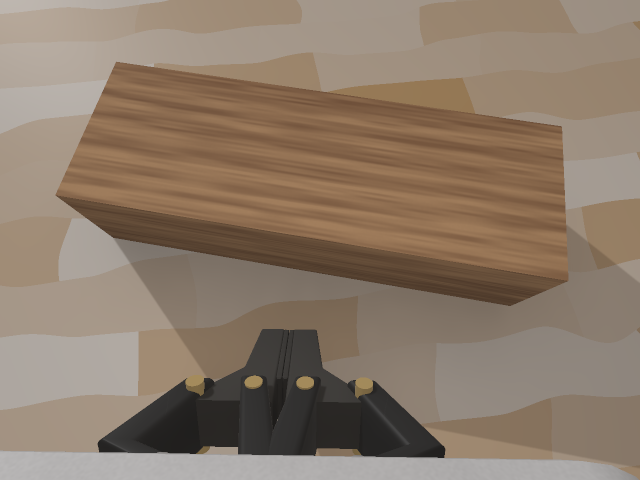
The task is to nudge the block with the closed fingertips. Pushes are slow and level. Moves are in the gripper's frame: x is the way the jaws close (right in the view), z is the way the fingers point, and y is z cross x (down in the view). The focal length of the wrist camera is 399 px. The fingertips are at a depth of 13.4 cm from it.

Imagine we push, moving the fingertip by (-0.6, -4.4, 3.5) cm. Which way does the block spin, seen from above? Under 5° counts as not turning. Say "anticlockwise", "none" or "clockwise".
clockwise
